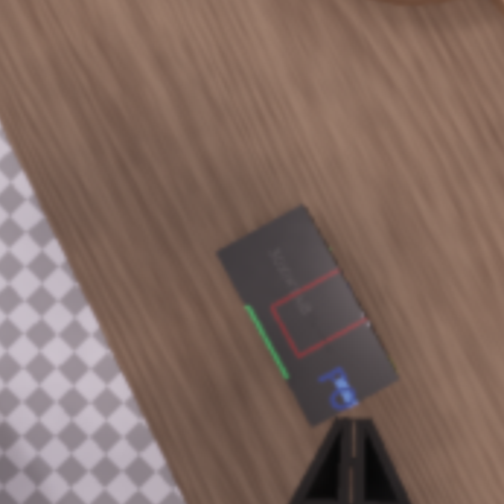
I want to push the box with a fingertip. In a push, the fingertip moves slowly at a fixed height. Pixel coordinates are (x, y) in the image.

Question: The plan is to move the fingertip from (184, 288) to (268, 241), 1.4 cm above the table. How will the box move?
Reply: It slides, and turns clockwise by about 25° (seen from above).
